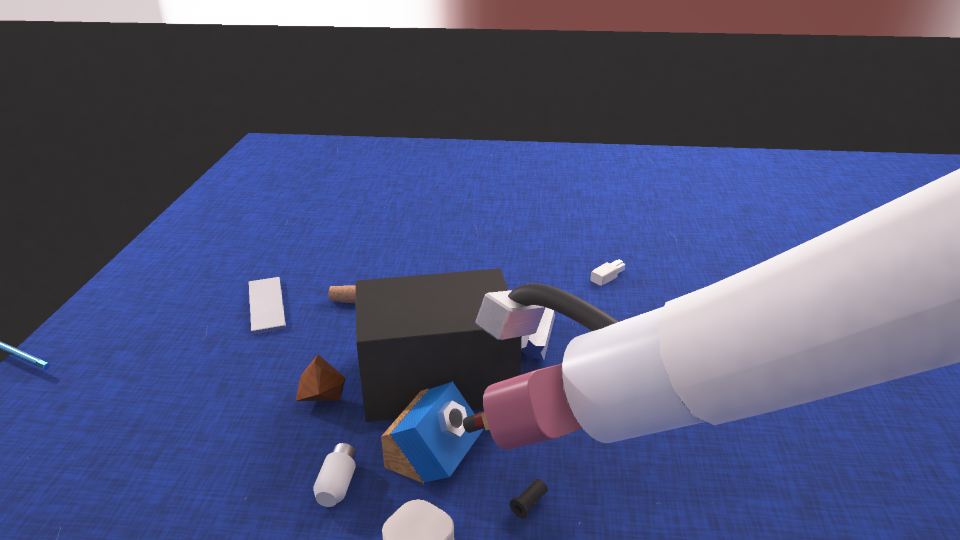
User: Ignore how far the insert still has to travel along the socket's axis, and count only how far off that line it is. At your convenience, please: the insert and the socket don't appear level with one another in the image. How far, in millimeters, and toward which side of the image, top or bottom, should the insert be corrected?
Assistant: Toward the top, 6.4 mm
